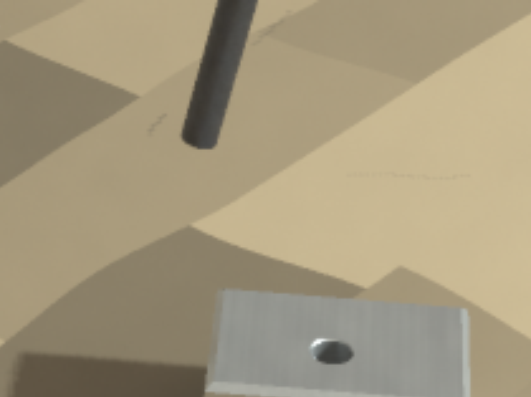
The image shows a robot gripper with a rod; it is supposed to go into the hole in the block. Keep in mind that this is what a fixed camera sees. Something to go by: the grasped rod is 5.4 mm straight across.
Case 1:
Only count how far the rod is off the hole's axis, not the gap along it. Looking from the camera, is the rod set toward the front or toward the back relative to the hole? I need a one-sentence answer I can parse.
It is set toward the back.
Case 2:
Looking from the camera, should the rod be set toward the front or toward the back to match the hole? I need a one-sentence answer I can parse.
It should be set toward the front.
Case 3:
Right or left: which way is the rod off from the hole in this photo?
It's off to the left.
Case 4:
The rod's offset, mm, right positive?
-21.3 mm
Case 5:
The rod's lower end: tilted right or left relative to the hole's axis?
left
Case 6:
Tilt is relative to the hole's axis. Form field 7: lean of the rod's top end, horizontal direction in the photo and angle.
Right, 11°
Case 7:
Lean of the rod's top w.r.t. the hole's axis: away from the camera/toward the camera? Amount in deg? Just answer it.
1° toward
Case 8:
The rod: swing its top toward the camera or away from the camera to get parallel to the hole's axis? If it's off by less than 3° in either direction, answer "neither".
neither
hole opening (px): (331, 351)
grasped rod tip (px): (198, 138)
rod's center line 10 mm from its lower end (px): (215, 78)
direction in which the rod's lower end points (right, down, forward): [-0.20, 0.70, 0.69]
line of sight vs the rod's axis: 59°
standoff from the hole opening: 14.8 mm
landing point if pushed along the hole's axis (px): (193, 226)
